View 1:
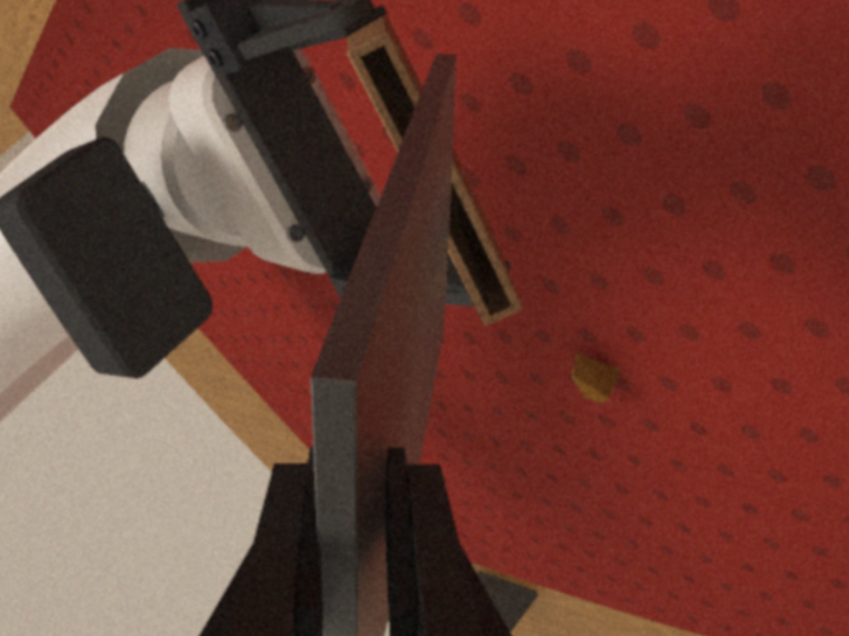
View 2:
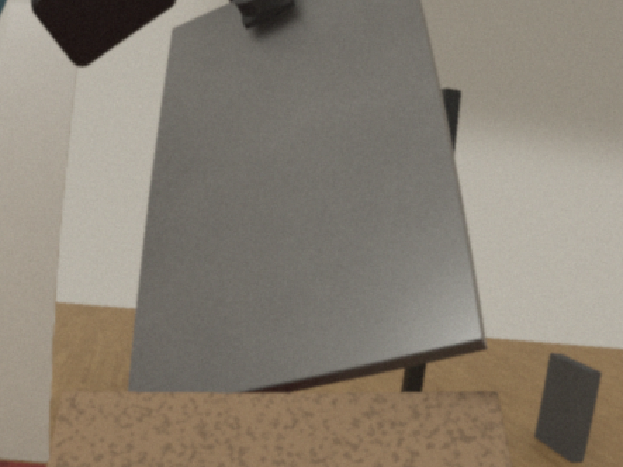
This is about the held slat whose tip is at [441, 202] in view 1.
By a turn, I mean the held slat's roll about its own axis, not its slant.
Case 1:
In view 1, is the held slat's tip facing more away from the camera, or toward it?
Away
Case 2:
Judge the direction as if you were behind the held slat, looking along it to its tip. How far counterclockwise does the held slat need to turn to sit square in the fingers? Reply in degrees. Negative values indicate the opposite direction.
0
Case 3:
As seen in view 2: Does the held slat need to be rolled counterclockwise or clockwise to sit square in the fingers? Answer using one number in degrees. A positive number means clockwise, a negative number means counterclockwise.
0
